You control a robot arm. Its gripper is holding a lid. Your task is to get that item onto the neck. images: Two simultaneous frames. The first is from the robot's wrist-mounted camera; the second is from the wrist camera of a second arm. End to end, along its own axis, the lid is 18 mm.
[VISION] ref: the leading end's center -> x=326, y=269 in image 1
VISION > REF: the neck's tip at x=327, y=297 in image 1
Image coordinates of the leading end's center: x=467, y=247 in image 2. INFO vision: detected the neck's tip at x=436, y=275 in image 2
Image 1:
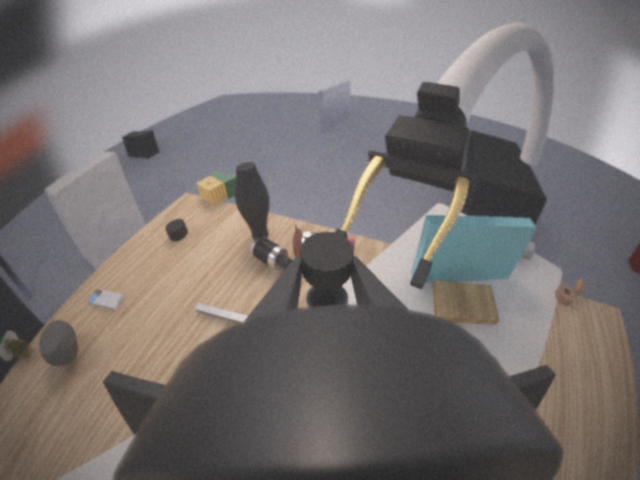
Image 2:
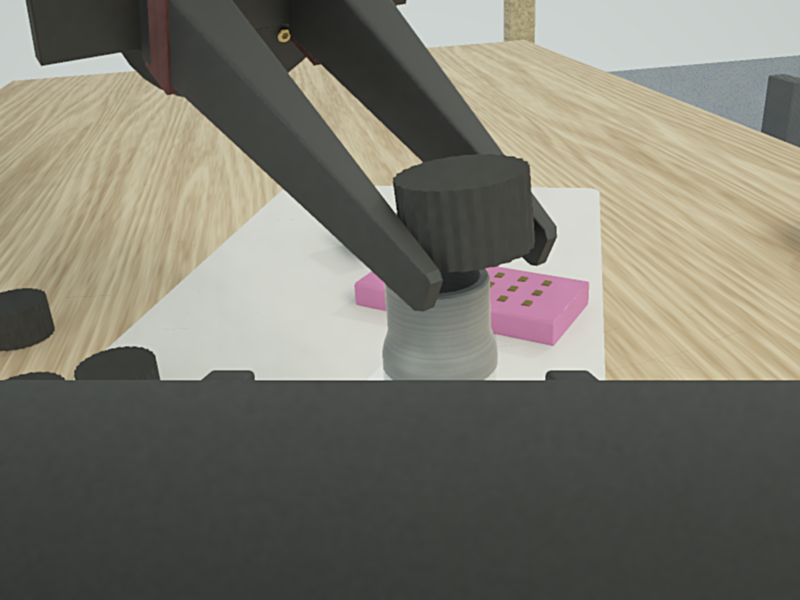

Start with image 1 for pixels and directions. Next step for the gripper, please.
Swing the lid's top 2 deg left and 4 deg farther from the camera, pivoting on its leading end. Move the lid 13 mm closer to the camera. Then slide it straight on.
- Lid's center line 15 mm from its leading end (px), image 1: x=327, y=253
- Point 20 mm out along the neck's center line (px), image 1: x=326, y=276
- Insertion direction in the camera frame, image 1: [0.04, 0.75, 0.66]
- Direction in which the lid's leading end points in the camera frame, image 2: [0.12, 0.91, 0.39]
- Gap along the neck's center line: 11 mm
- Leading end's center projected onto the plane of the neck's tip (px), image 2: x=468, y=291
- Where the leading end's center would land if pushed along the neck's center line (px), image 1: x=326, y=281
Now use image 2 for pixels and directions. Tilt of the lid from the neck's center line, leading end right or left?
Right
